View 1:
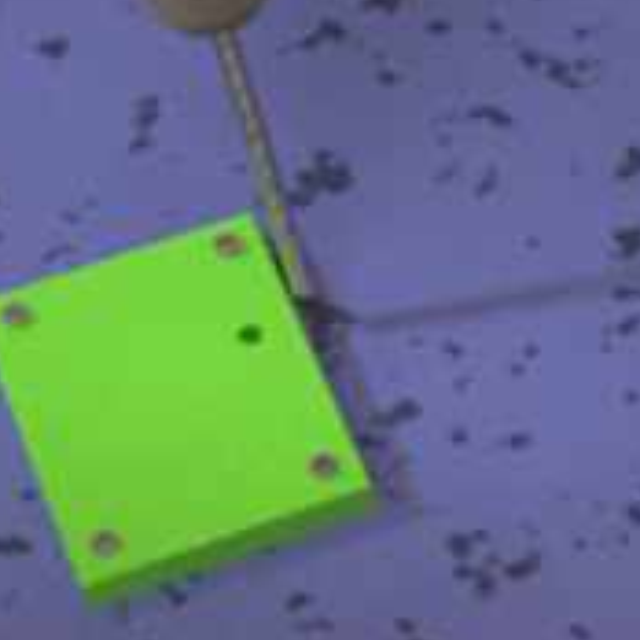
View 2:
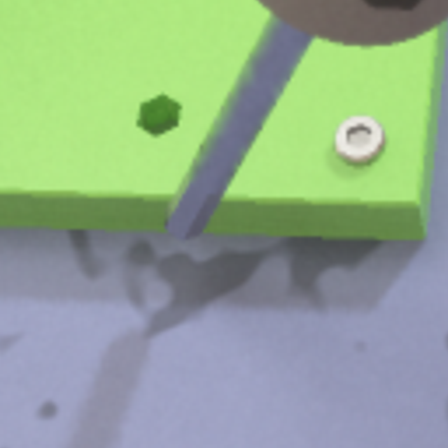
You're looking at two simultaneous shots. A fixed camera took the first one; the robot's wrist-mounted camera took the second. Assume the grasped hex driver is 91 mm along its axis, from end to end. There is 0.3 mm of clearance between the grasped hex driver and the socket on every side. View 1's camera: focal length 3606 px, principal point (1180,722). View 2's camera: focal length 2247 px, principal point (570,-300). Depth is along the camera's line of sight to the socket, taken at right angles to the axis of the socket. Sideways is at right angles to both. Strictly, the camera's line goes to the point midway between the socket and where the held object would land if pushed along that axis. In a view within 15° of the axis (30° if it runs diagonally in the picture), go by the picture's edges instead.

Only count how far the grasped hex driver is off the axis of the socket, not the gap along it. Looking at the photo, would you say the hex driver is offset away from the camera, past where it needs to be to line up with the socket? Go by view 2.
No
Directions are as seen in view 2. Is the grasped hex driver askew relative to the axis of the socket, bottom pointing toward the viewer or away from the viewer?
Away
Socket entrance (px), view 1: (250,334)
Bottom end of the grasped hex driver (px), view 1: (304,292)
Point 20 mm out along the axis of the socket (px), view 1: (225,253)
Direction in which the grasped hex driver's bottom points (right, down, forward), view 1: [0.12, 0.78, 0.61]
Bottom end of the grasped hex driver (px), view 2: (183,222)
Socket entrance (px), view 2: (159,115)
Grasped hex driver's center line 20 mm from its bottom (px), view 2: (240,118)
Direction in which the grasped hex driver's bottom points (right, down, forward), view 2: [-0.35, 0.57, 0.75]
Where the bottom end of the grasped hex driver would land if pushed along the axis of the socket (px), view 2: (184,226)
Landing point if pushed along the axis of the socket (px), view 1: (305,294)
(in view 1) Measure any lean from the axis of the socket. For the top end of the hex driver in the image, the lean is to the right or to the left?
left
